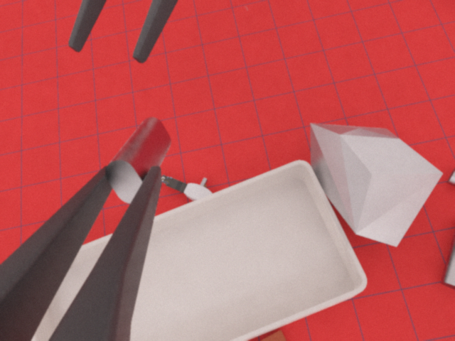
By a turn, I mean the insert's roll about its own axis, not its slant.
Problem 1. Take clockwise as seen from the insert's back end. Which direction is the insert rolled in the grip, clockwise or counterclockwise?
Counterclockwise
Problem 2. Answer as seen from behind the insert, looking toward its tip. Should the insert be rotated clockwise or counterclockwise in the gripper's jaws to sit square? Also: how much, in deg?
28° clockwise
